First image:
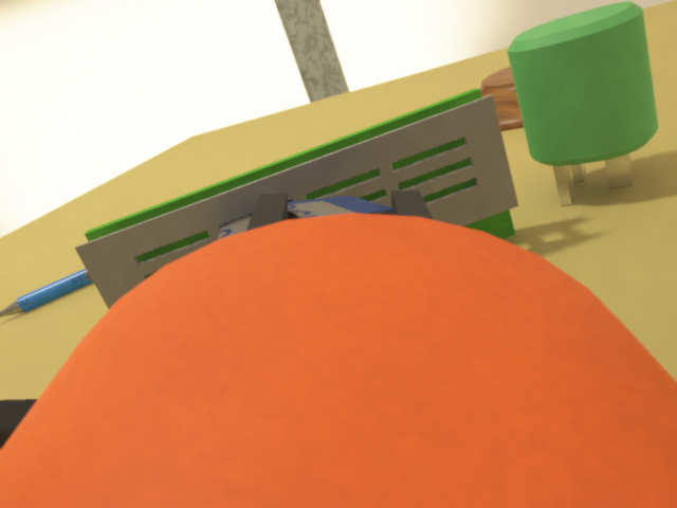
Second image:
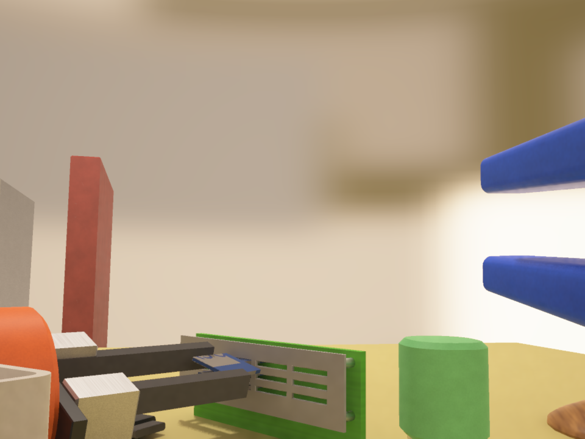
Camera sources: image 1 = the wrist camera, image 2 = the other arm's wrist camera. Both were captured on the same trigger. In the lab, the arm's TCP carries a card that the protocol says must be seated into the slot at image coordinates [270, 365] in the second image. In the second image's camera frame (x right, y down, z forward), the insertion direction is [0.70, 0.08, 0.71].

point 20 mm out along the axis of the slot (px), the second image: (243, 369)
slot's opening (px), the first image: (343, 185)
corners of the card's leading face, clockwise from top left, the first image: (272, 203), (348, 195), (349, 202), (273, 210)
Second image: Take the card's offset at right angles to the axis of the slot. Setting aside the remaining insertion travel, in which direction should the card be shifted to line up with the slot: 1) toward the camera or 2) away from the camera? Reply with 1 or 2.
1
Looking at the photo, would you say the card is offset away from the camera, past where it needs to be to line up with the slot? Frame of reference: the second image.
Yes
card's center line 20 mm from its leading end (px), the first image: (336, 212)
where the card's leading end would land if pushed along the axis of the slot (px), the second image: (257, 361)
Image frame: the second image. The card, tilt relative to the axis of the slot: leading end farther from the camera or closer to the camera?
farther
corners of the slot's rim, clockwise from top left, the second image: (255, 360), (286, 365), (286, 370), (255, 365)
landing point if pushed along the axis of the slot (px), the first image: (309, 193)
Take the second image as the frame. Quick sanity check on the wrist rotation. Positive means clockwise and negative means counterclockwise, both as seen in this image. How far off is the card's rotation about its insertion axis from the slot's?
18°
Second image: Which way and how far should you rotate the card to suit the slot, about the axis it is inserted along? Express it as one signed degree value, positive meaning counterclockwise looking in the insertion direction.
+18°
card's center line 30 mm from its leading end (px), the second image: (212, 367)
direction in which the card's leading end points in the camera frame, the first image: [-0.37, -0.20, 0.91]
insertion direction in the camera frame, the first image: [-0.10, -0.35, 0.93]
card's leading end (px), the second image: (243, 362)
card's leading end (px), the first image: (311, 202)
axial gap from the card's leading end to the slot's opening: 11.1 mm
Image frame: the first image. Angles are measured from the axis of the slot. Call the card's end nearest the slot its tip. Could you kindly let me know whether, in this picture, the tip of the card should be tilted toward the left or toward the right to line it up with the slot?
The tip should be tilted toward the right.
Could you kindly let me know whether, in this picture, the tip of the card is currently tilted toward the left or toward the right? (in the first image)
The tip is tilted toward the left.
